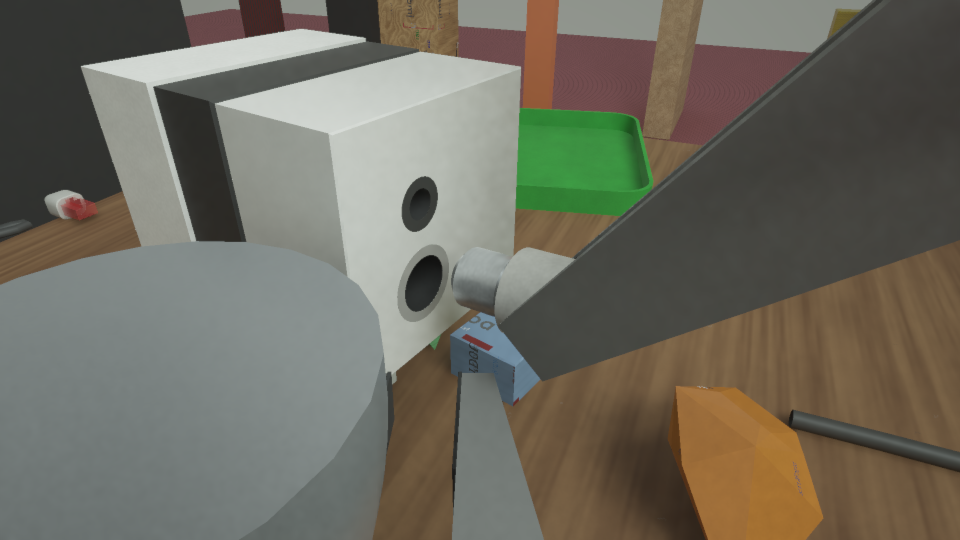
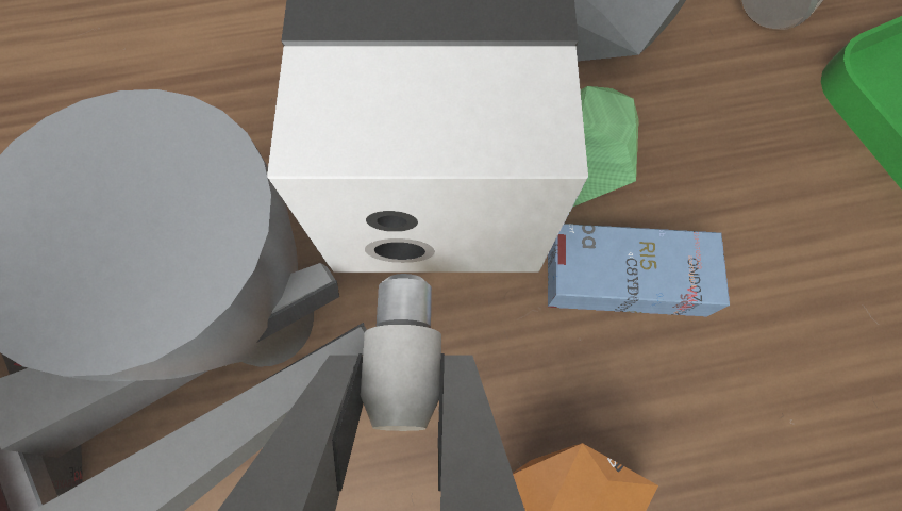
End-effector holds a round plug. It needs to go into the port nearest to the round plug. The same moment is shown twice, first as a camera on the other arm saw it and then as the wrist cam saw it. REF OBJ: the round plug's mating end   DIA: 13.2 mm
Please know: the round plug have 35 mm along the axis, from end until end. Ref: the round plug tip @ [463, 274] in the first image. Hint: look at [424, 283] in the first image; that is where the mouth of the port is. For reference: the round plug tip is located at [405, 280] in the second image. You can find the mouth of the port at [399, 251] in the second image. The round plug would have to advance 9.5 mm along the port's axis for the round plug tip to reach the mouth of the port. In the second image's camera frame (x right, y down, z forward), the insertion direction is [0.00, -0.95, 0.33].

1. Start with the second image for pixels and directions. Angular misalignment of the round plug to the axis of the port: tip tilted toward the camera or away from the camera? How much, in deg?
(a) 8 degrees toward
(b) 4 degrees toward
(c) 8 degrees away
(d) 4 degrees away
d
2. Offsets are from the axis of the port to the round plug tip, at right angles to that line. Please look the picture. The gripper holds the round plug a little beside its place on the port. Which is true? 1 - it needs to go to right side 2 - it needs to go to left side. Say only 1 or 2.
2
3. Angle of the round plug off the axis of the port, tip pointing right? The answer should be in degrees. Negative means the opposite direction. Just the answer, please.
1
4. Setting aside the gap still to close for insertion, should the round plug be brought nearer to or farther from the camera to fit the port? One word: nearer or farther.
farther
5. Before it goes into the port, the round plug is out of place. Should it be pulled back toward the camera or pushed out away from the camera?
Pushed out
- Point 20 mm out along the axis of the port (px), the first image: [498, 312]
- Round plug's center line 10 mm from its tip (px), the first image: [502, 286]
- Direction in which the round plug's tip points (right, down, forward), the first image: [-0.82, -0.24, 0.51]
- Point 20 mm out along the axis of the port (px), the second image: [397, 325]
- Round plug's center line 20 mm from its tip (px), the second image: [402, 360]
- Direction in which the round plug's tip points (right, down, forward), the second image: [0.00, -0.92, 0.39]
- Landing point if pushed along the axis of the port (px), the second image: [406, 244]
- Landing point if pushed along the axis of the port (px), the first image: [429, 262]
